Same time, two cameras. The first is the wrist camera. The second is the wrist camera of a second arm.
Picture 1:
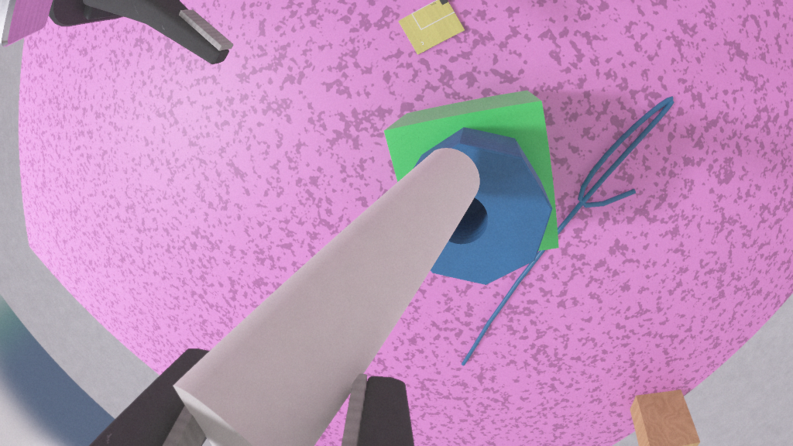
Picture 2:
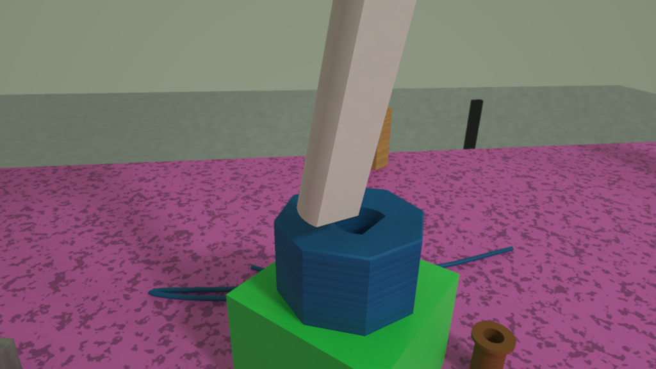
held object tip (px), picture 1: [449, 178]
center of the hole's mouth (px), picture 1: [460, 219]
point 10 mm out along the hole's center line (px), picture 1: [458, 230]
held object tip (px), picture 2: [327, 210]
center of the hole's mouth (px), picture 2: [360, 220]
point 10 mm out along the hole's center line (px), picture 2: [362, 197]
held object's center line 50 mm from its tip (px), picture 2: [358, 72]
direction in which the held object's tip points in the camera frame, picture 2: [-0.18, 0.84, 0.51]
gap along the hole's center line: 13 mm
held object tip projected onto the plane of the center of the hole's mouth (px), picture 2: [327, 242]
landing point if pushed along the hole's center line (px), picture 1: [452, 167]
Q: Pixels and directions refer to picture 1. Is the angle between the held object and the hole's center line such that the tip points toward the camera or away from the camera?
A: toward
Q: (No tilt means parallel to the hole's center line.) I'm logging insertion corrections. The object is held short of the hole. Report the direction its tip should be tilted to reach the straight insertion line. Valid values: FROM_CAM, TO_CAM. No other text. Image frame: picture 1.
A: FROM_CAM
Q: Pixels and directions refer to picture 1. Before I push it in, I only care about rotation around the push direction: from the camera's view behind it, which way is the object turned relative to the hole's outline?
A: Clockwise
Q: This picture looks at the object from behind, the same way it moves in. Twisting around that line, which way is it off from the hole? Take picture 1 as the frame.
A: Clockwise.
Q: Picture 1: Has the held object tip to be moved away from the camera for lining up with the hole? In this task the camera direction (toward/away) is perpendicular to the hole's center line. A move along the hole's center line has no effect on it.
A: yes
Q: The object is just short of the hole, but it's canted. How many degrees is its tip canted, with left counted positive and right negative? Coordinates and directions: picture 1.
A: -10.9°
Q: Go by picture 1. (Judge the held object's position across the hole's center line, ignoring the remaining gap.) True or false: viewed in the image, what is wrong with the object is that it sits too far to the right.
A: False
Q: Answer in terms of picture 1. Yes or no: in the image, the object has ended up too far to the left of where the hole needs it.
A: Yes
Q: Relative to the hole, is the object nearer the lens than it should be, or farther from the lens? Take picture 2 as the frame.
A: Nearer
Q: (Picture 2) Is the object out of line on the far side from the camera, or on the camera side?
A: On the camera side, 18 mm.
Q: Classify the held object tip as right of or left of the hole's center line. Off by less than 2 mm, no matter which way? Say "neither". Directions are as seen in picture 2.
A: left
